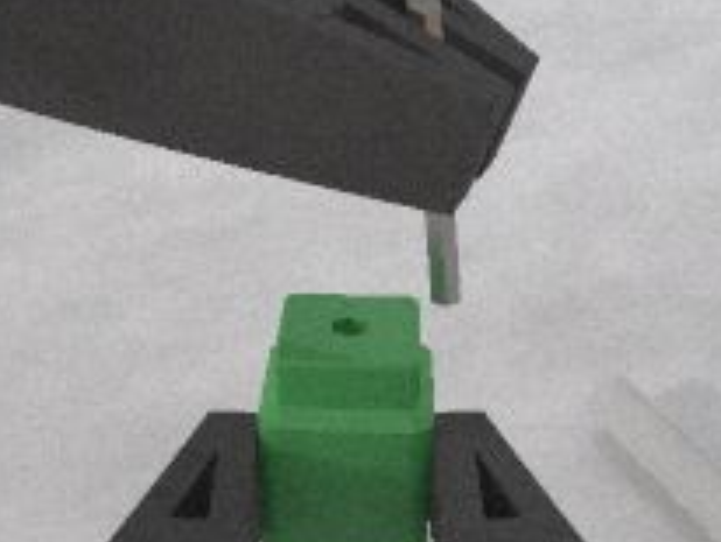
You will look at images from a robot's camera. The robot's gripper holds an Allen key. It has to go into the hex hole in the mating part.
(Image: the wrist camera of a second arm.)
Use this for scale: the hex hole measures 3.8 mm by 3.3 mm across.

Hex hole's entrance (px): [349, 326]
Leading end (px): [445, 299]
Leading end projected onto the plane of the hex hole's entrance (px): [445, 317]
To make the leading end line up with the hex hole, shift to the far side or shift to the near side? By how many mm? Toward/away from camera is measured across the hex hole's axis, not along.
2 mm to the near side
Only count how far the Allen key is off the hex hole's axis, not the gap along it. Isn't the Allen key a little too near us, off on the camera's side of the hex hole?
No
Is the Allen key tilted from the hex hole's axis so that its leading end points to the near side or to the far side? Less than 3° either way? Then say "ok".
ok
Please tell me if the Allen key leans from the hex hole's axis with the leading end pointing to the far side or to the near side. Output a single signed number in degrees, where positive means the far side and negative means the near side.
2
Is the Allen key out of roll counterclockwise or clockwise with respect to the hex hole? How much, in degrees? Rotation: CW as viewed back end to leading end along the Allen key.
Hard to tell from this view: somewhere between 15° clockwise and 33° counterclockwise. A closer look or another angle would help.
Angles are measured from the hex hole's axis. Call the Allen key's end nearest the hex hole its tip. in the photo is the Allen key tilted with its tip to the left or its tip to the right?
right
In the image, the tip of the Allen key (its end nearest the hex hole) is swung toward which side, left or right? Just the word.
right
